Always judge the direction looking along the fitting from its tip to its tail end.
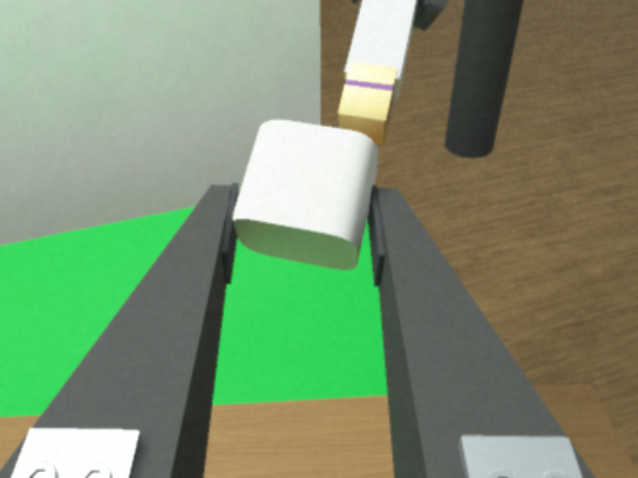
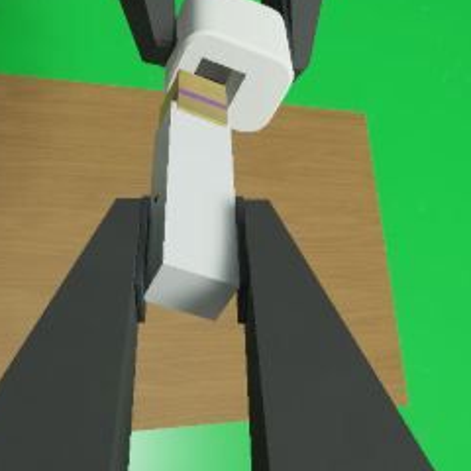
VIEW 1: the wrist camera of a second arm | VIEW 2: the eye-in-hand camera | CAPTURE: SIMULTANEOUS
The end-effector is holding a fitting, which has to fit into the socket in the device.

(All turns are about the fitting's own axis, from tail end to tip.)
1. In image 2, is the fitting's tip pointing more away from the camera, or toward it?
Away
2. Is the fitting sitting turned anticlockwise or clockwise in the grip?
Anticlockwise
